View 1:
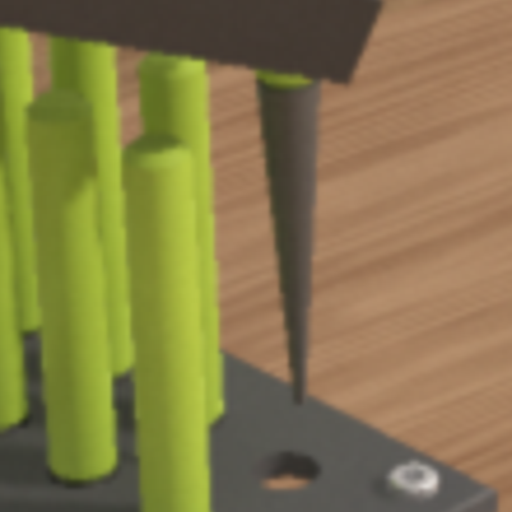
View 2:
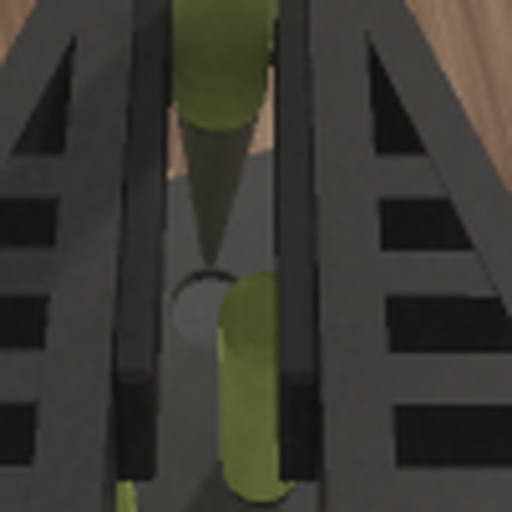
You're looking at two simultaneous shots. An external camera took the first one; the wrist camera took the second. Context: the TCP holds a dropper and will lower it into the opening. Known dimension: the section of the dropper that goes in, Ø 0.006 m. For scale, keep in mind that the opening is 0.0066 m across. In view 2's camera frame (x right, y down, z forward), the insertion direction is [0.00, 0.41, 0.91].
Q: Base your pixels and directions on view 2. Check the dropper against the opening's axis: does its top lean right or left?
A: Right

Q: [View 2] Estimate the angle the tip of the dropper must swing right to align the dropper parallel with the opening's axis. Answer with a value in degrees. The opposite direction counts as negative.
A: 2

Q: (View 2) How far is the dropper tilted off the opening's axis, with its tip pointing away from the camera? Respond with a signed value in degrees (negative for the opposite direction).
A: 1

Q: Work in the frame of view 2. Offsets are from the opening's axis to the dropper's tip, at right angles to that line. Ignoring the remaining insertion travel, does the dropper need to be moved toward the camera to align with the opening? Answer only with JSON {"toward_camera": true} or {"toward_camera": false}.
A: {"toward_camera": true}
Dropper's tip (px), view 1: (299, 401)
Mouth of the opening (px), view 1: (285, 470)
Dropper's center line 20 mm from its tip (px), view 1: (293, 212)
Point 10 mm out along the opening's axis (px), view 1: (281, 377)
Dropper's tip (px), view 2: (209, 258)
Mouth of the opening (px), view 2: (210, 307)
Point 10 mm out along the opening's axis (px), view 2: (209, 267)
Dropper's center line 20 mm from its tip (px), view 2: (214, 167)
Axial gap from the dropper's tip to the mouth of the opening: 7 mm
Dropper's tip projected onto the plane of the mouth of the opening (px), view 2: (210, 286)
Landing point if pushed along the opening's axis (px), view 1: (302, 465)
